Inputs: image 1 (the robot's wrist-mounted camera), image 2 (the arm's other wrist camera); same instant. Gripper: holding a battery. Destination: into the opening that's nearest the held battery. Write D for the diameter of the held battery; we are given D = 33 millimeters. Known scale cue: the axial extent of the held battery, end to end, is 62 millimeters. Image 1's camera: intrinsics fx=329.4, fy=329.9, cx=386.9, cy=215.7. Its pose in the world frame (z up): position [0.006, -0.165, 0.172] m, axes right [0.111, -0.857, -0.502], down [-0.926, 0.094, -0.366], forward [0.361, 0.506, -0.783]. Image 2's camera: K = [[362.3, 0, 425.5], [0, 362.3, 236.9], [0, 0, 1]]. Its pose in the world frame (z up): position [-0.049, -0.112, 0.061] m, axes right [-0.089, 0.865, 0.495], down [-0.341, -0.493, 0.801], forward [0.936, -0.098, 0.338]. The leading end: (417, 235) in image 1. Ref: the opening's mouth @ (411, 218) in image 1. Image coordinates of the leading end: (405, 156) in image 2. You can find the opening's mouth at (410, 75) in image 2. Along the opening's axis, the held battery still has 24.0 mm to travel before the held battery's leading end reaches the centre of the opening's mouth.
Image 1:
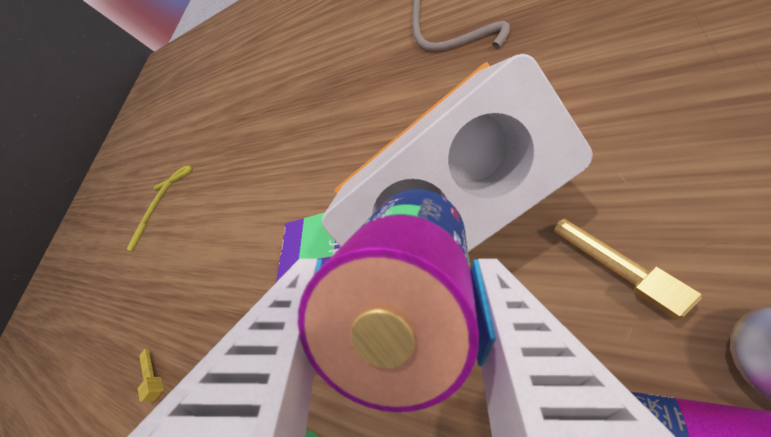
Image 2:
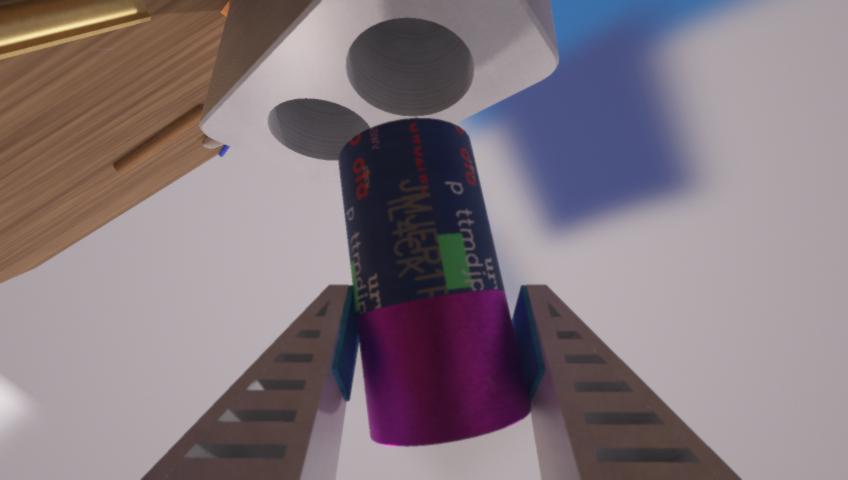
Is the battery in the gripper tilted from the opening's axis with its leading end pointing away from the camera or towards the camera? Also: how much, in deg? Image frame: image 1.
6 degrees away

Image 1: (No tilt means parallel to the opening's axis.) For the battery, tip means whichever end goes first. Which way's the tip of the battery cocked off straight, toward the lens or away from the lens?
Away

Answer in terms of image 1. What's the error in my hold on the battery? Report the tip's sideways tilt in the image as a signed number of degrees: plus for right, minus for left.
9°

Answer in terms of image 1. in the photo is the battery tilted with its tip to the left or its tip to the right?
right

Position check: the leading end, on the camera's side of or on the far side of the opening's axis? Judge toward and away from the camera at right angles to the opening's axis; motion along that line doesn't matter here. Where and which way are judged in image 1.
camera's side

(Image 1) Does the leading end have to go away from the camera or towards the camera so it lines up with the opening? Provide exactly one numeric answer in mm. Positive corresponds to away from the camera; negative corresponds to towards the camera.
1.5
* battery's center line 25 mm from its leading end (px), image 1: (408, 261)
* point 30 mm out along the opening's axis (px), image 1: (416, 246)
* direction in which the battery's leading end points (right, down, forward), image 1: [0.19, -0.24, 0.95]
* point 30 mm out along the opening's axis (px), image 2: (408, 174)
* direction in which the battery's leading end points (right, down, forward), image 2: [-0.17, -0.95, 0.27]
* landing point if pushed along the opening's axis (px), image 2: (407, 80)
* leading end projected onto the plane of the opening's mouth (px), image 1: (413, 214)

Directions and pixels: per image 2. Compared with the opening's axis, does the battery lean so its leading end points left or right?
left

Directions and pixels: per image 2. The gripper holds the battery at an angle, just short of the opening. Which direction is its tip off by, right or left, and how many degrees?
Left, 10 degrees
